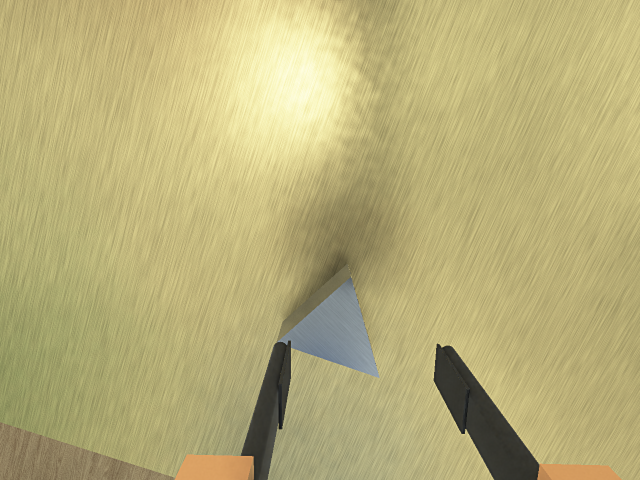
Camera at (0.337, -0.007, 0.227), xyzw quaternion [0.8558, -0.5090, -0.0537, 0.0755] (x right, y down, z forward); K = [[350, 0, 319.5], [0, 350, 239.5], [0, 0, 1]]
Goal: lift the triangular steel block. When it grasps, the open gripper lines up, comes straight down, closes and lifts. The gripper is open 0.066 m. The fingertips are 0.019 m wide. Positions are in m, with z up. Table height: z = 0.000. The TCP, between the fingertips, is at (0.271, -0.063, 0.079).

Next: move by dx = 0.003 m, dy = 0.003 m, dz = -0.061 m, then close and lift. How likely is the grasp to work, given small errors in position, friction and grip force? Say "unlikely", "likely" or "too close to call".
too close to call
